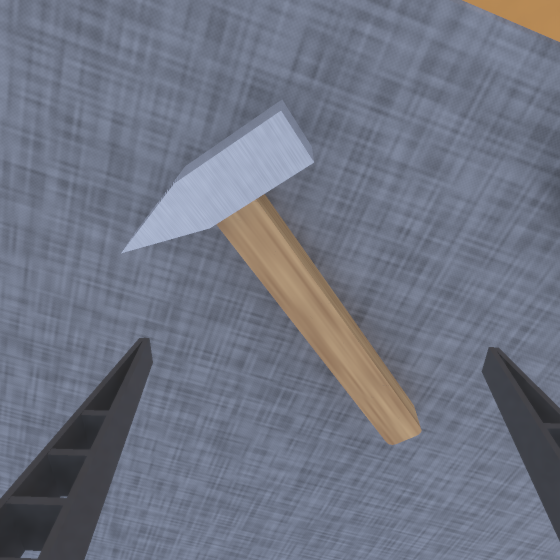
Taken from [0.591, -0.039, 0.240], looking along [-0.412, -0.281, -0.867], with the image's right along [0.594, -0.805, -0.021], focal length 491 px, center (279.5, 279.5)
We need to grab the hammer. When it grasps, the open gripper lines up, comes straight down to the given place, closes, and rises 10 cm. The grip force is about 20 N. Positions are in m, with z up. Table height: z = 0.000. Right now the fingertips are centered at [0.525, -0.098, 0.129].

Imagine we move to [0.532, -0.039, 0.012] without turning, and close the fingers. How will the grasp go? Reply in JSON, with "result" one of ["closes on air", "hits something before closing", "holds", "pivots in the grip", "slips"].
{"result": "slips"}
